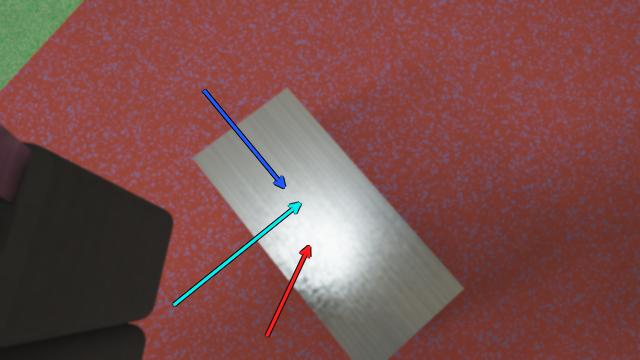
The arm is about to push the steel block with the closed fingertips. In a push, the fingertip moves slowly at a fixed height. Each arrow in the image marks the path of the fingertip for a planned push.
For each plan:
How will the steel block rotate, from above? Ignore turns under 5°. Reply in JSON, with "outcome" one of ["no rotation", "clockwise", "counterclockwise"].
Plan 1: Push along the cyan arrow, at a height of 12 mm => {"outcome": "clockwise"}
